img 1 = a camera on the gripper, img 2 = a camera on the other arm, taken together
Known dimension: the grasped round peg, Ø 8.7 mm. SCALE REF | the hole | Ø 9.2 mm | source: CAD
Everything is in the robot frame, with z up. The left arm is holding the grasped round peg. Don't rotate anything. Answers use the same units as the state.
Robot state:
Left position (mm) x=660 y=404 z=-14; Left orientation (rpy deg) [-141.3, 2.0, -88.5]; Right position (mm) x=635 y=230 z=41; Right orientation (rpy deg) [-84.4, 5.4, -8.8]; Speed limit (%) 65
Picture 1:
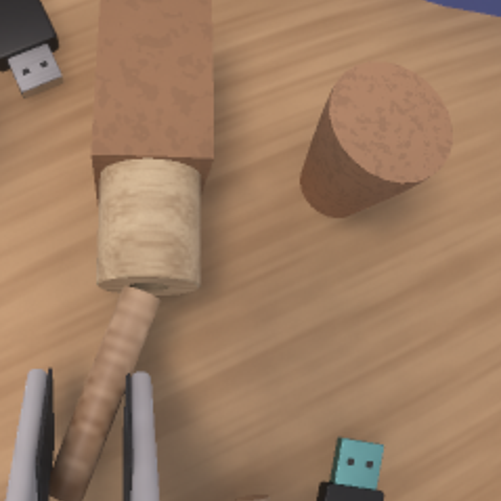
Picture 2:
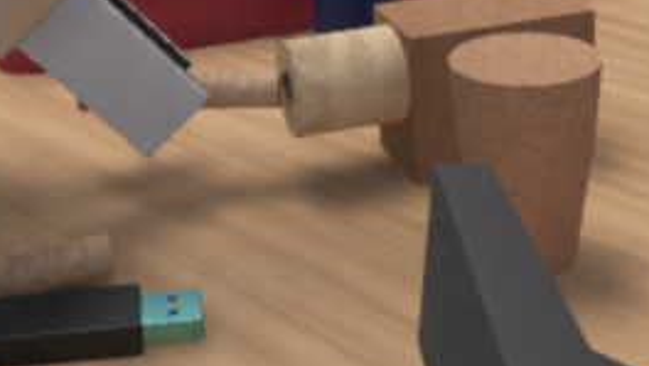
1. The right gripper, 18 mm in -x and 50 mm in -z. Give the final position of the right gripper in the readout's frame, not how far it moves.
x=617 y=230 z=-9
